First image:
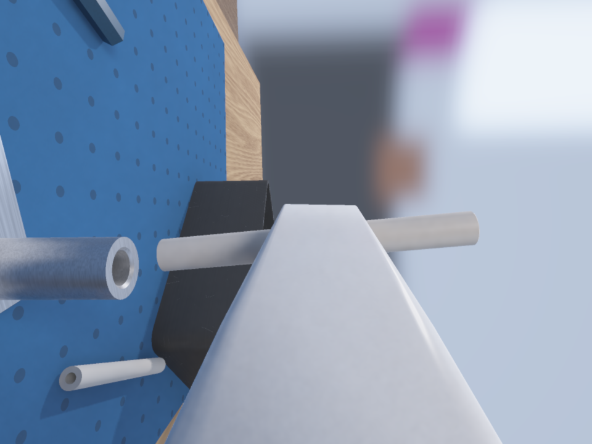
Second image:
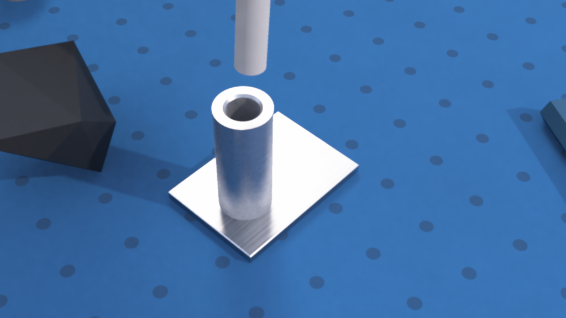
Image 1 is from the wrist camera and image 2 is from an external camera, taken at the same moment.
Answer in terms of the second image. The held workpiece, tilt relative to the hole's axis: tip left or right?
left
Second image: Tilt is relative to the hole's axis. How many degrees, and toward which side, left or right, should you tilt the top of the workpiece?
3 degrees, left
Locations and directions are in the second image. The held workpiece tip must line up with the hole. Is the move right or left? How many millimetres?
2.3 mm left
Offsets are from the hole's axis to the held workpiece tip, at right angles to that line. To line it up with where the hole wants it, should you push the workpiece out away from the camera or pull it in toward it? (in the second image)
Pull in
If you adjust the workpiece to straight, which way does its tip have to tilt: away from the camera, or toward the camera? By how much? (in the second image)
Away from the camera, 4 degrees
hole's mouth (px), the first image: (123, 267)
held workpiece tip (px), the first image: (164, 255)
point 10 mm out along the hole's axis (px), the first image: (159, 267)
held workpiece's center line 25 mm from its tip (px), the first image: (255, 247)
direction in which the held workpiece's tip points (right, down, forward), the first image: [-0.99, 0.09, 0.08]
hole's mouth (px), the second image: (242, 107)
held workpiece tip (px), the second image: (250, 65)
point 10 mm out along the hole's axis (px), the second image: (242, 80)
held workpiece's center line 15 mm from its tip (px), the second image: (252, 18)
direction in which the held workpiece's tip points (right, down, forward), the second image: [-0.07, 0.73, 0.68]
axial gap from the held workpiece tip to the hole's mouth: 12.2 mm
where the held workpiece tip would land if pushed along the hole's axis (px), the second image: (250, 99)
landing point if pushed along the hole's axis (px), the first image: (119, 255)
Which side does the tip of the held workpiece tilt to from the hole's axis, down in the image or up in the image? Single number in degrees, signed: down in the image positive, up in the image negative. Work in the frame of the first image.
4
